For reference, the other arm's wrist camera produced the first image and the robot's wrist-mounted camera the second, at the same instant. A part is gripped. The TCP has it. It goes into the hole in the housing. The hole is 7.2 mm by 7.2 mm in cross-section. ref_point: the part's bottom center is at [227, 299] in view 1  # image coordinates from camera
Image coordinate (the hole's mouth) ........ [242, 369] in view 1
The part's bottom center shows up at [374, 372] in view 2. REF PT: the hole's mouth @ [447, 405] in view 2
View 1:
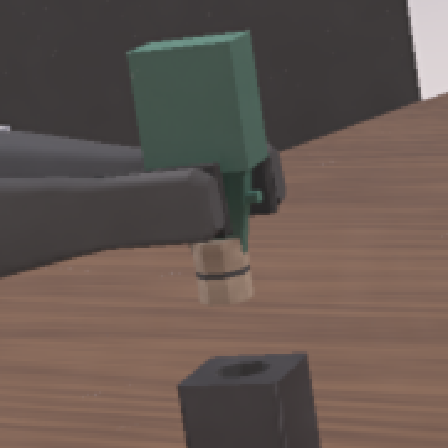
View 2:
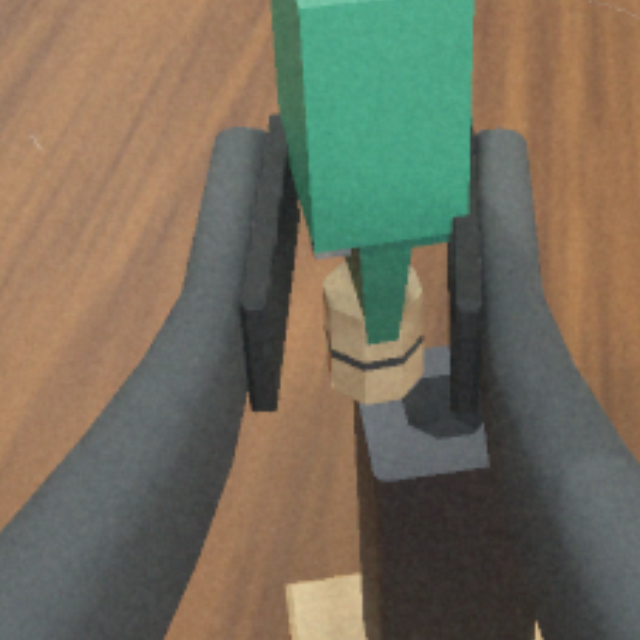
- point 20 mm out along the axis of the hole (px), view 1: [221, 224]
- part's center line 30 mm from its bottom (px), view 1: [195, 86]
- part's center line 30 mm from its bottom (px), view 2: [364, 34]
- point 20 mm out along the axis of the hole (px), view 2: [449, 217]
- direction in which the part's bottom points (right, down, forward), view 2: [0.00, 0.82, 0.57]
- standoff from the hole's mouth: 8 mm
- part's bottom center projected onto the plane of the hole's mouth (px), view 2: [377, 444]
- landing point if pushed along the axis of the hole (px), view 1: [235, 357]

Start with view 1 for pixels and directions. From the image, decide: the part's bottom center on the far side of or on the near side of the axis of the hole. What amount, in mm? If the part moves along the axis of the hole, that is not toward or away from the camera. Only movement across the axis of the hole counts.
far side, 7 mm

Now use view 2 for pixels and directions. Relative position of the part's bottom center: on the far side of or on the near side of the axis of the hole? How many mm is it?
near side, 4 mm

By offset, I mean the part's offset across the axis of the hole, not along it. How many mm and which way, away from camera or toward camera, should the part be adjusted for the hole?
4 mm away from the camera.
